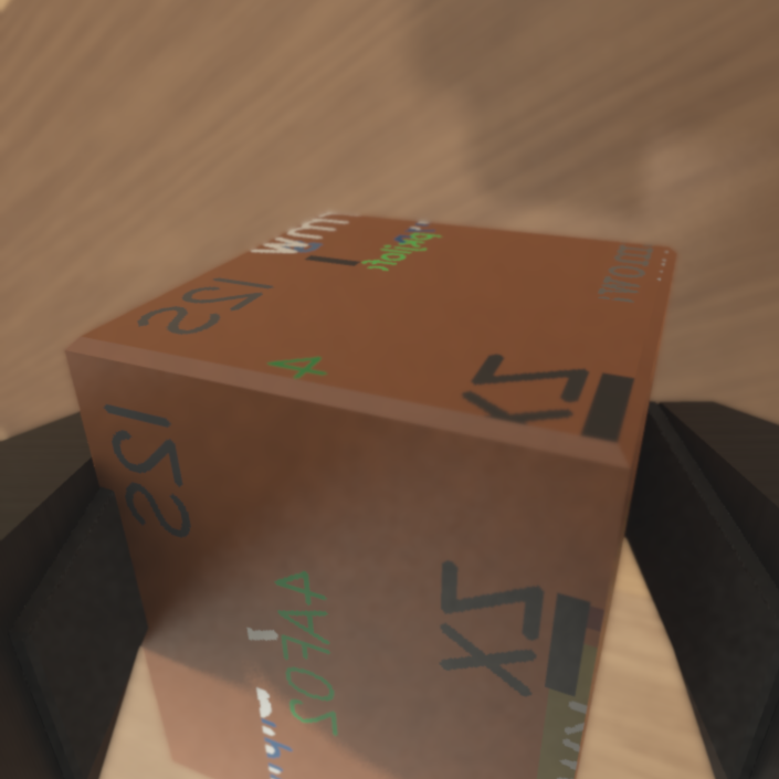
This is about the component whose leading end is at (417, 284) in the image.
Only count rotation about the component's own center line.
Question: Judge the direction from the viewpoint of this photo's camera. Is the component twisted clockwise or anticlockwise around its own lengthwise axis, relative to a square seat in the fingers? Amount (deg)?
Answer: 22.6° clockwise
